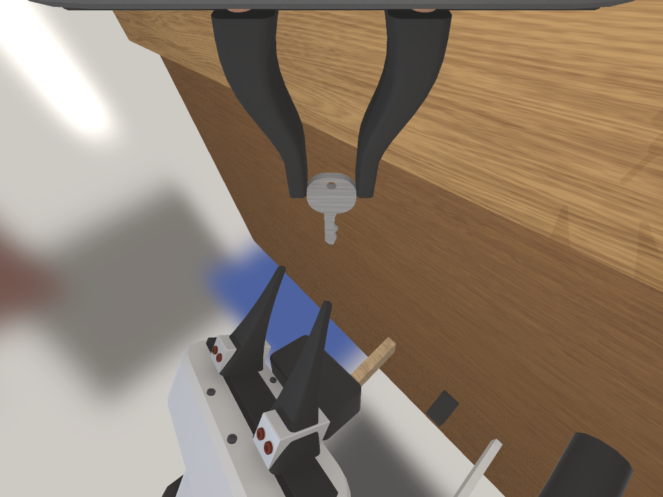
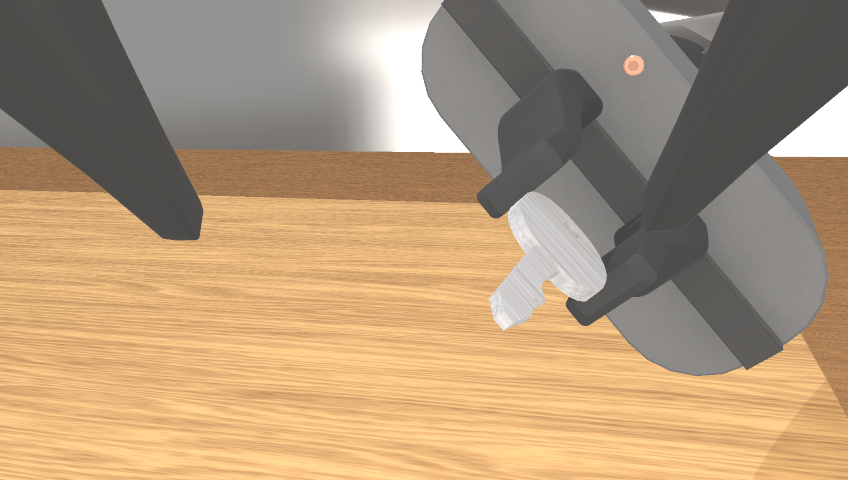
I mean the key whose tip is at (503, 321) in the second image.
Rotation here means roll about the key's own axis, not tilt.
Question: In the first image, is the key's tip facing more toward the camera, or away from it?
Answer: Away

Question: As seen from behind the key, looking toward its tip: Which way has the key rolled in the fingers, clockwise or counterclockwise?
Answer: Clockwise
